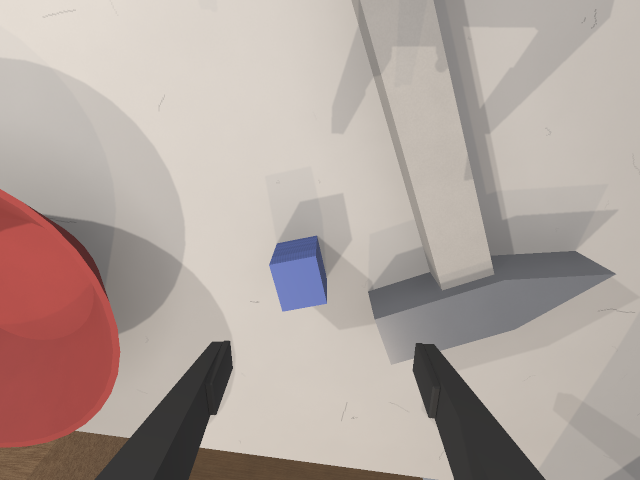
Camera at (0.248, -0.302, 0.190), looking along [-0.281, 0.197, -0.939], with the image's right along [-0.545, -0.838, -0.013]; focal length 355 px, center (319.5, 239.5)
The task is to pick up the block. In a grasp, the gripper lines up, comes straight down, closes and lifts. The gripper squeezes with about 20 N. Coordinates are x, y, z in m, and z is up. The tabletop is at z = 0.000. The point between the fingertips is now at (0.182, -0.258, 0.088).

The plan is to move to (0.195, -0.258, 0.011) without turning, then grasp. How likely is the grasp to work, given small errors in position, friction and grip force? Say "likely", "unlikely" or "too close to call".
likely

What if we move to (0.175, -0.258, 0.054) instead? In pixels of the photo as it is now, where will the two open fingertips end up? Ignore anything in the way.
(260, 314) and (402, 315)

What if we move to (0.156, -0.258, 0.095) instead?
(273, 419) and (453, 421)
